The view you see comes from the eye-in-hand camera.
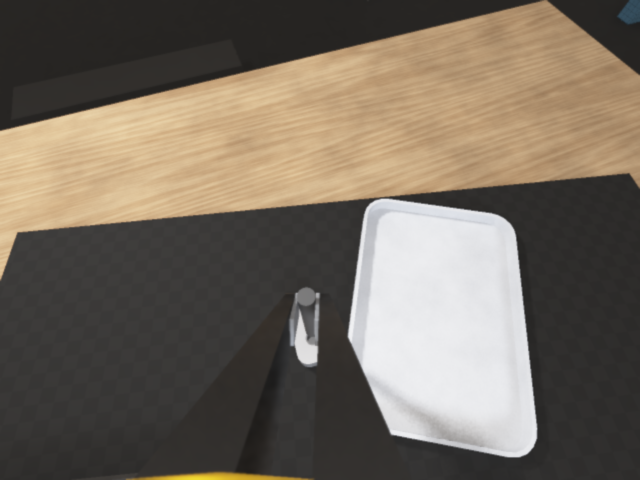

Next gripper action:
It's lined up and straight, so push it straight in.
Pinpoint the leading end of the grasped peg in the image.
[311, 330]
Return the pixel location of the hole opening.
[312, 337]
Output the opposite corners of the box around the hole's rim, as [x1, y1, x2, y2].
[306, 331, 318, 344]
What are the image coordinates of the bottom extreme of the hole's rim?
[312, 344]
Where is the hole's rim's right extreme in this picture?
[318, 337]
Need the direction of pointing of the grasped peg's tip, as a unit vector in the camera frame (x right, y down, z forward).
[0.00, 0.44, 0.90]
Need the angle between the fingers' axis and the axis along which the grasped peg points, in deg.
37.8
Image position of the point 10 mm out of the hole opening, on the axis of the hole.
[312, 335]
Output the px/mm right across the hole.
1.5
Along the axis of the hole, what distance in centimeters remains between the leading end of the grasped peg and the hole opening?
Can't tell exactly when looking along the axis: probably 0.5 to 2.8 cm. A side view would help.
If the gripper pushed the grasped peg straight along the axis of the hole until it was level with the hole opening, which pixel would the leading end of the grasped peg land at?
[312, 337]
